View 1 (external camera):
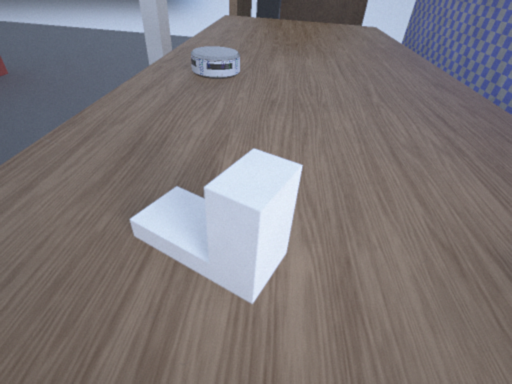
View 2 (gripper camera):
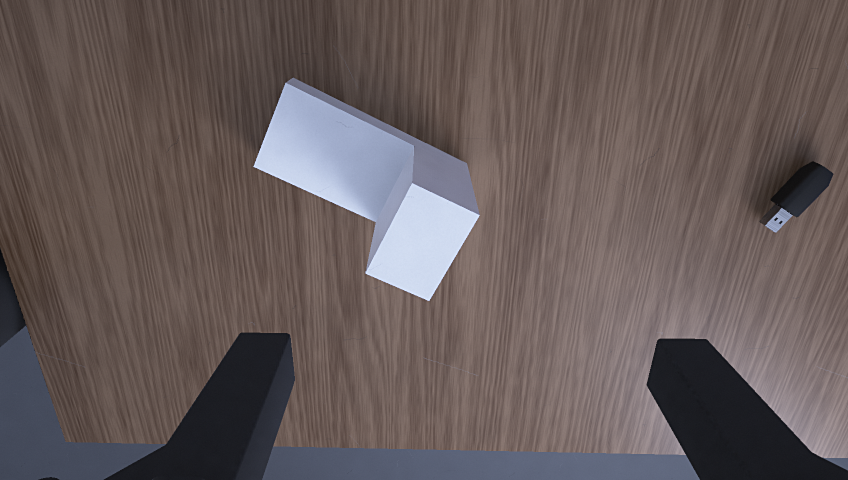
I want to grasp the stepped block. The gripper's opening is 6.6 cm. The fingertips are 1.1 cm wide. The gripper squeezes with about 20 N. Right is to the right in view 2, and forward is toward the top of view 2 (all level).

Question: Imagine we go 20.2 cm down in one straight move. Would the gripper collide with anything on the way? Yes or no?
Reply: Yes
